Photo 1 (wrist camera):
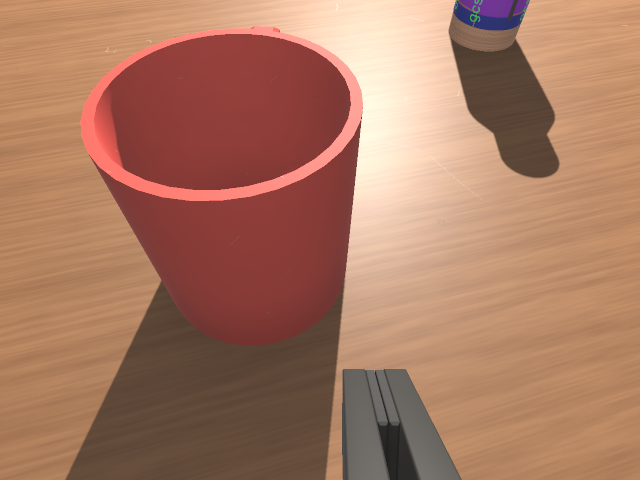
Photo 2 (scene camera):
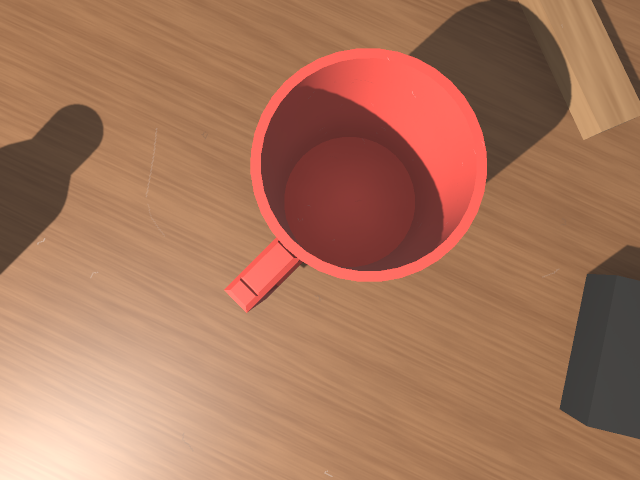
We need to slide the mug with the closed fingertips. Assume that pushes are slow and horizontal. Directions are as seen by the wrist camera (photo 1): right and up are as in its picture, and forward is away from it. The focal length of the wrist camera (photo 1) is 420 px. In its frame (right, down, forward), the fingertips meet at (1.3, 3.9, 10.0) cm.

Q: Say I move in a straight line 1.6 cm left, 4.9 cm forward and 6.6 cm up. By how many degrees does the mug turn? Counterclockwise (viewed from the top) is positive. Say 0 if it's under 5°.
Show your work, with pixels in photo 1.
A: The push goes from (373, 403) to (312, 164).
In photo 1, it goes mostly up.
The center of mass is at (250, 198). Projected to the push's height, it's at (243, 160).
The push's line passes right of the center of mass.
Pushing up, right of the center of mass, turns it counterclockwise.
Answer: 25

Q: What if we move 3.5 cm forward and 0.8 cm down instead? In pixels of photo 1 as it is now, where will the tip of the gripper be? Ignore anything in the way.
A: (359, 387)

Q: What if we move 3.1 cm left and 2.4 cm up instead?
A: (245, 305)
